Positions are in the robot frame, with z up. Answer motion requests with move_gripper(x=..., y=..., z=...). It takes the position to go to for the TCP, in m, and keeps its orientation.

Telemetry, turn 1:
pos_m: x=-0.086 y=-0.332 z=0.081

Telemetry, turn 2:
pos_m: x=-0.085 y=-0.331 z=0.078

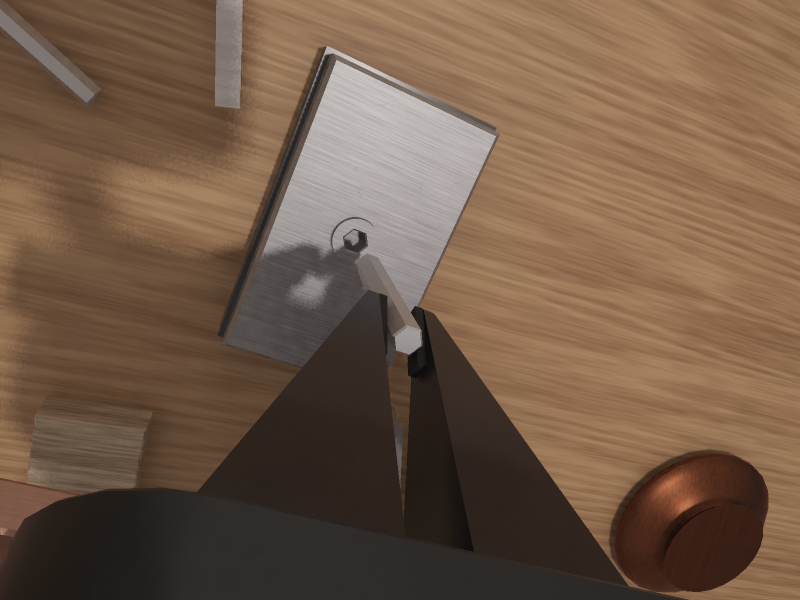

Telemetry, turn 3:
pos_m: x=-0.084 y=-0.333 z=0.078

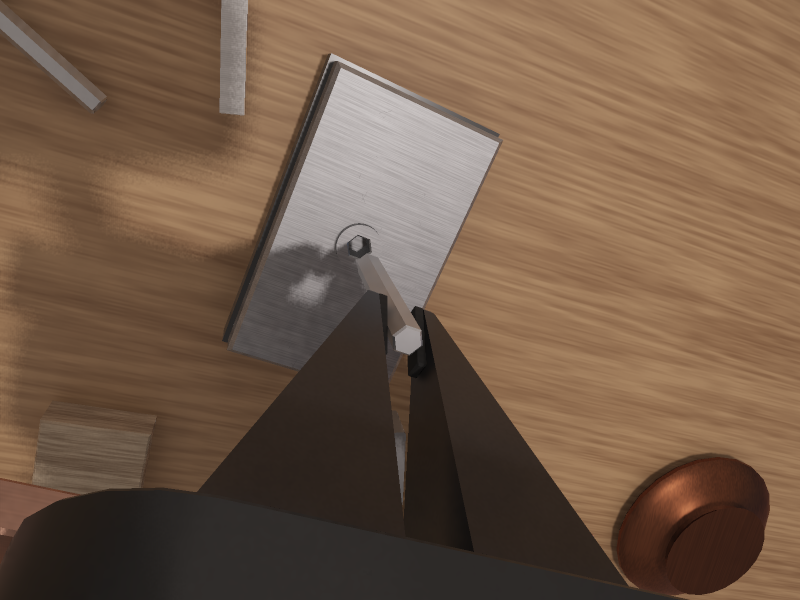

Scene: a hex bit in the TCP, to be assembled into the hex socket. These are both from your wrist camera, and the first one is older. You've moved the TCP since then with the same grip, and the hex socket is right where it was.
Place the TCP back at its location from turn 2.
move_gripper(x=-0.085, y=-0.331, z=0.078)

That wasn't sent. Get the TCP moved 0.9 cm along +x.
move_gripper(x=-0.075, y=-0.333, z=0.078)
